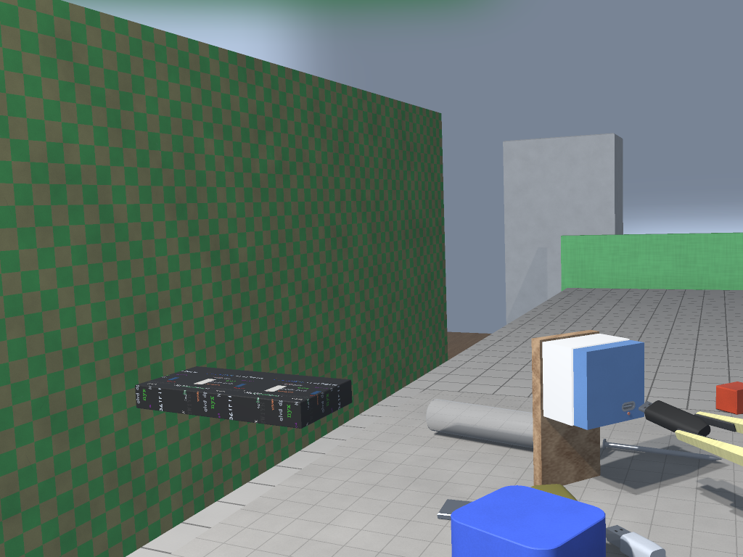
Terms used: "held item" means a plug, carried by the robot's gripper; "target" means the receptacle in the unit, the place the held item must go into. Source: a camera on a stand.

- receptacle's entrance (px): (628, 406)
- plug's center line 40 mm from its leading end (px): (701, 431)
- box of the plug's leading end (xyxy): [638, 401, 648, 410]
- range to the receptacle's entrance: 47.0 cm
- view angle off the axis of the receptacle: 49.0 deg
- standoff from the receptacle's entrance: 12.0 mm
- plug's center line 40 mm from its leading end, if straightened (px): (703, 422)
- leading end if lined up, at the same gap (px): (644, 410)
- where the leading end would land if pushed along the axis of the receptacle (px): (627, 401)

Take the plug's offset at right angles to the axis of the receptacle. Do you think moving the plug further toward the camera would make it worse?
Yes

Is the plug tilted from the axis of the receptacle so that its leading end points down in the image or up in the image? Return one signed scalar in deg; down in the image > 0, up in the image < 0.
-7.1

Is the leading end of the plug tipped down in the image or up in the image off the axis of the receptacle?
up

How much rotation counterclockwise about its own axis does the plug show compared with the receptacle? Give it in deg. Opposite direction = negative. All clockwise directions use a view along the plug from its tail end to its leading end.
+23.5

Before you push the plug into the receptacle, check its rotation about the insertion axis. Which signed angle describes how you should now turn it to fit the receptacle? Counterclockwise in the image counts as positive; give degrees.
-23.5°
